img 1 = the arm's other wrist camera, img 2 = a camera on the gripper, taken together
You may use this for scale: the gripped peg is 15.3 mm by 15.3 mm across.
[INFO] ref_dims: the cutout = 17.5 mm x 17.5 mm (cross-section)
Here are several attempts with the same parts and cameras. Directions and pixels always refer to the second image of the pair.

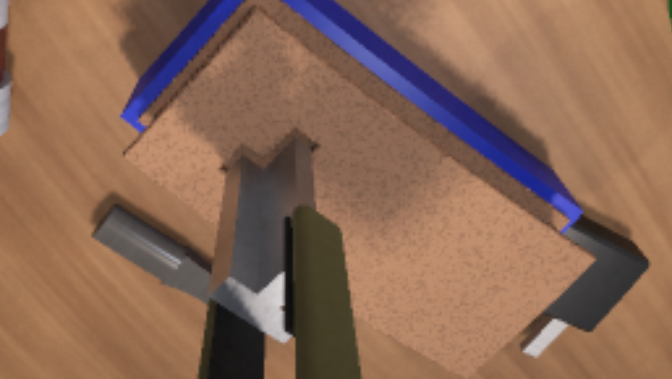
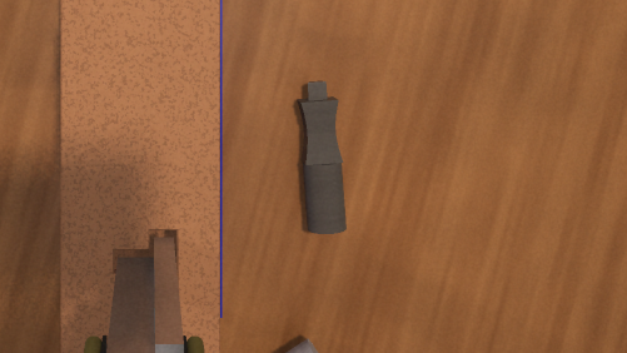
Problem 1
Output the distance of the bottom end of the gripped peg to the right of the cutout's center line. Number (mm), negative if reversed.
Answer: 0.0
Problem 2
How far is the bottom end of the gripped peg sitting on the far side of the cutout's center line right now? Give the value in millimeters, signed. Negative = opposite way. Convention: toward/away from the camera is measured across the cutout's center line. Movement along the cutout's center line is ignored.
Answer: 0.0
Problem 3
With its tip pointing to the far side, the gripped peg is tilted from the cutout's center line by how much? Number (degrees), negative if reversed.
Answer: 0
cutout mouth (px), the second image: (145, 262)

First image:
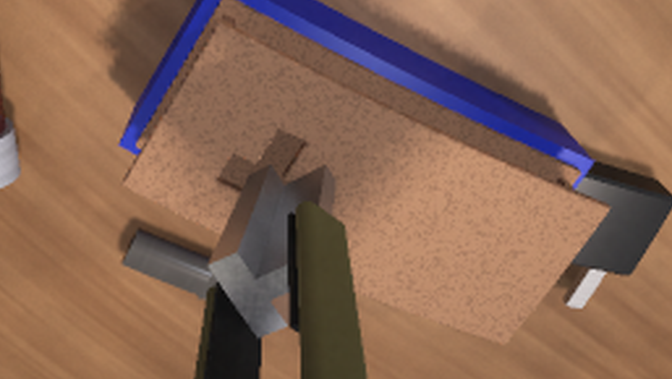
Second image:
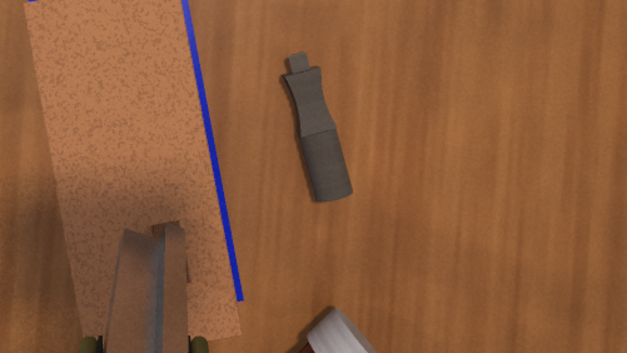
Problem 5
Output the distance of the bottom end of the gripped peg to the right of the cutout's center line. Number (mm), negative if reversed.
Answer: -1.4
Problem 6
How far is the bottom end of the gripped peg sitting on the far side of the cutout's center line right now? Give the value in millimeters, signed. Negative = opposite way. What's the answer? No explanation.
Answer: -6.0
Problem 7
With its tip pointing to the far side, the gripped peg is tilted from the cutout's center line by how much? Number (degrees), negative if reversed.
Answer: -11
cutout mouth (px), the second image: (153, 258)

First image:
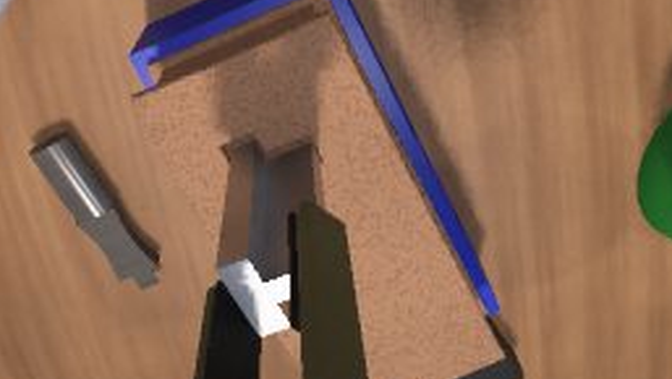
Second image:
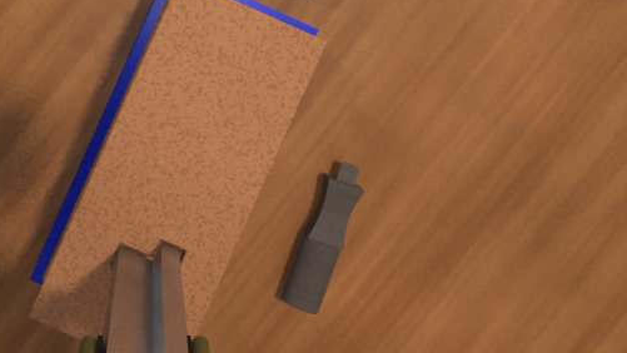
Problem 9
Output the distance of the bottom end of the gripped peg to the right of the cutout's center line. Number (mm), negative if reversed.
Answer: -0.6
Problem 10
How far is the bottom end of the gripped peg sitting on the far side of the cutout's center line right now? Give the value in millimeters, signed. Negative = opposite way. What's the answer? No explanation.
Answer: -0.6
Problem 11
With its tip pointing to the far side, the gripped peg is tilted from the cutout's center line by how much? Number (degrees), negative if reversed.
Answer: 0
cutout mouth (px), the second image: (144, 267)

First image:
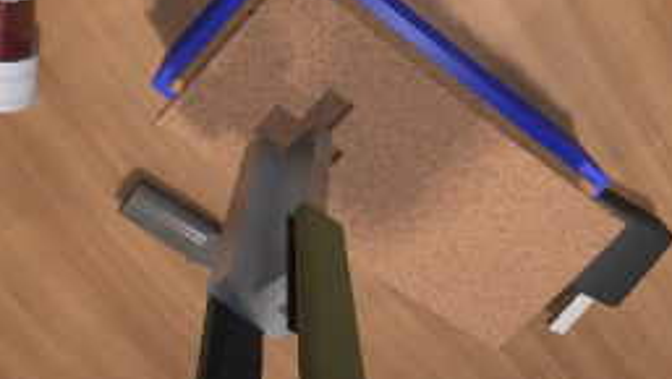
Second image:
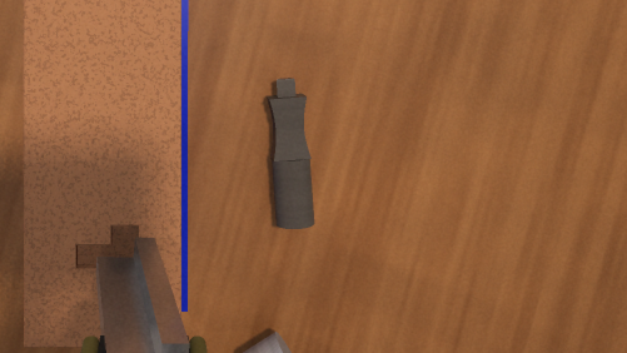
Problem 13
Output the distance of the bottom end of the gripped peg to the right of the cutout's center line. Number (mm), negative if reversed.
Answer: 4.9
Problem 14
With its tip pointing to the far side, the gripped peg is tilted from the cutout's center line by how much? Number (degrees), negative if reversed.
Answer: 1
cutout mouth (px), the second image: (107, 257)
